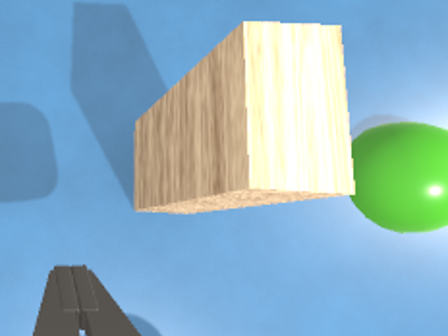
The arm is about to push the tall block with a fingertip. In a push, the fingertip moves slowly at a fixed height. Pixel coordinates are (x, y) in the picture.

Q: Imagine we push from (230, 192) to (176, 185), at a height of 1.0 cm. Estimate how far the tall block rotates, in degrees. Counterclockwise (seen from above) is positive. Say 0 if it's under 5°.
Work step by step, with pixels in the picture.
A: In the picture, it goes mostly left.
The center of mass is at (206, 145). Projected to the push's height, it's at (165, 164).
The push's line passes below the center of mass.
Pushing left, below the center of mass, turns it clockwise.
Answer: -28
